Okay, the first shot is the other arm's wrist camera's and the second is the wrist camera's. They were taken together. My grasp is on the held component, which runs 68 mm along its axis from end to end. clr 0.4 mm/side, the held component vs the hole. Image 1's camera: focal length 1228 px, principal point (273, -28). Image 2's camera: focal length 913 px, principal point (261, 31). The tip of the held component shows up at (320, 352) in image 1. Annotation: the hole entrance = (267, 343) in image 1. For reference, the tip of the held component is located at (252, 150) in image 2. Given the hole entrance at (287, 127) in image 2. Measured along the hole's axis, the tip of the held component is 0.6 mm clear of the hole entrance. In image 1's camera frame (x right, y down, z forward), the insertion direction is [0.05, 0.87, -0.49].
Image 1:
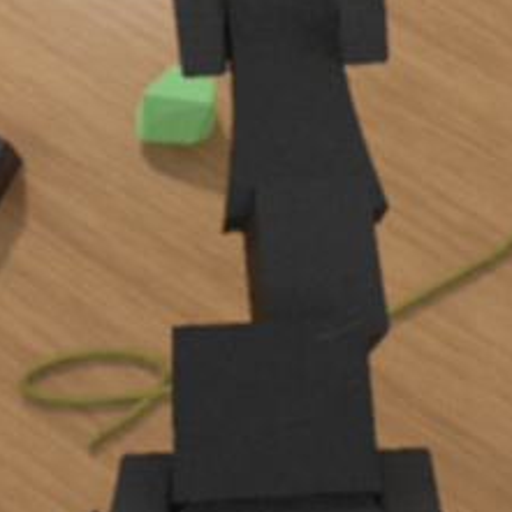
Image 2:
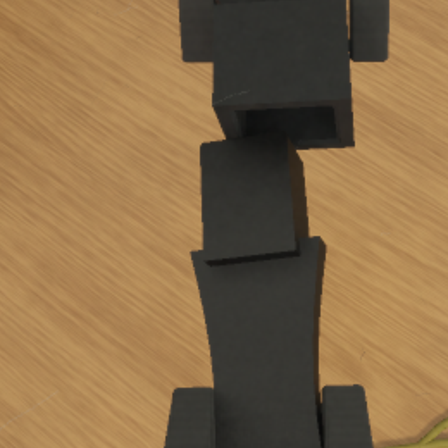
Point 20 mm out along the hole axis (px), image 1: (260, 189)
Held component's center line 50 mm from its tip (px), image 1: (280, 15)
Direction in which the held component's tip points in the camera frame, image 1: [0.10, 0.87, -0.49]
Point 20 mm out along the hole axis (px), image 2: (290, 243)
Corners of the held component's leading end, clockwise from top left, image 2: (202, 142), (284, 131), (300, 158), (224, 168)
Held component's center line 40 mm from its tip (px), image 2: (266, 384)
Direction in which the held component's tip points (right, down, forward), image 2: [-0.06, -0.88, 0.47]
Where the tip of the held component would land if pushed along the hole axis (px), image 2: (252, 147)
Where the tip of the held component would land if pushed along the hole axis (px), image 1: (321, 356)

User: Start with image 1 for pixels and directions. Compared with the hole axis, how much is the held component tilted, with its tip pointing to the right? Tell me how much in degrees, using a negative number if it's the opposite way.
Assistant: 3

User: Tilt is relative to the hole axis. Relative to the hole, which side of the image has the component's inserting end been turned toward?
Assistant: Right

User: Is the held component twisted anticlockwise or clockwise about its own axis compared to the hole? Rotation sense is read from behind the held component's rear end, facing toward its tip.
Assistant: Anticlockwise

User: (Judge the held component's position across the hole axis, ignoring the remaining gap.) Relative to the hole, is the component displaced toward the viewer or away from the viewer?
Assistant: Away from the viewer

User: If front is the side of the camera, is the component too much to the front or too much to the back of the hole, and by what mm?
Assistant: Too much to the back, 9.5 mm.

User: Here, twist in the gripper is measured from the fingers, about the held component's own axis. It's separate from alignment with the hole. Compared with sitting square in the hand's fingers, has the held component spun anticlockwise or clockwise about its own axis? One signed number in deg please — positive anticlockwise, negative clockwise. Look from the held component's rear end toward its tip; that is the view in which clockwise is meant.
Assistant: 11

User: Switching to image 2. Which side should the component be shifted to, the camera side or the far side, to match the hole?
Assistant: The camera side, 9.8 mm.

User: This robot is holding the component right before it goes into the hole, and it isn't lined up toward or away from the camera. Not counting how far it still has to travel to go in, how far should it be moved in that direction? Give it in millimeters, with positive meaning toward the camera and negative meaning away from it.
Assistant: +9.8 mm
